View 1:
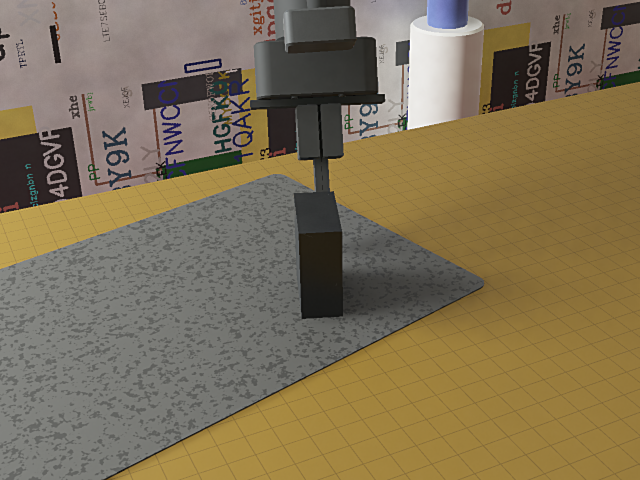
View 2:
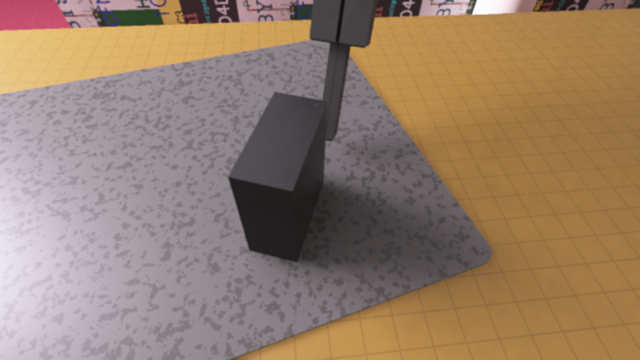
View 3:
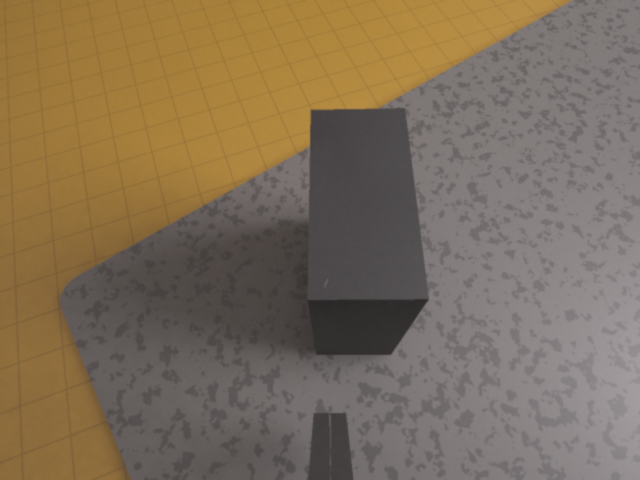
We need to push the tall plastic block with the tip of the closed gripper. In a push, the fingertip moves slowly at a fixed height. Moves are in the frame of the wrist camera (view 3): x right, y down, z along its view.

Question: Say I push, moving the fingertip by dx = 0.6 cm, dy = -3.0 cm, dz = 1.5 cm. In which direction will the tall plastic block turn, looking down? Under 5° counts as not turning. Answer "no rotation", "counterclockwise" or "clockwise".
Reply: no rotation

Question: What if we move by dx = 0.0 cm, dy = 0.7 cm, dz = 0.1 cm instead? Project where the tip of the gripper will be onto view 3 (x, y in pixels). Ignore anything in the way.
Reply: (330, 457)

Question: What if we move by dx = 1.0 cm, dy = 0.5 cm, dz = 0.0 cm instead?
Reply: (363, 453)

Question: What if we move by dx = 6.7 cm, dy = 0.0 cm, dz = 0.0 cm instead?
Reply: (543, 437)
